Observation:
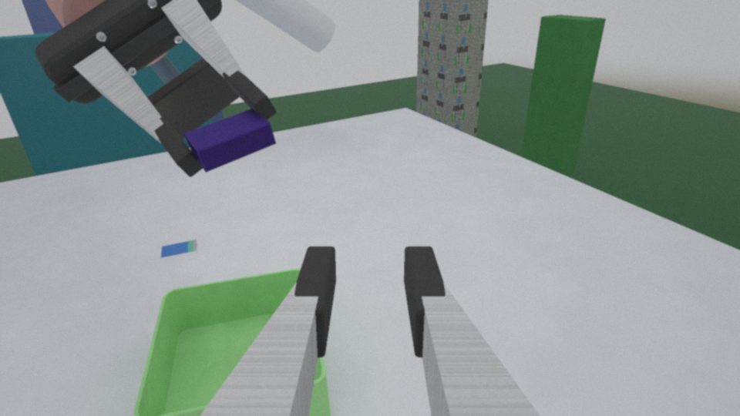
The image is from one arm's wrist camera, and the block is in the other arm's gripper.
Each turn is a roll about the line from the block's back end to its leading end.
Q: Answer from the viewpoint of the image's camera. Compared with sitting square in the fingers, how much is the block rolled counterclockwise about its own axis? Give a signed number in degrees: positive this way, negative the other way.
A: -17
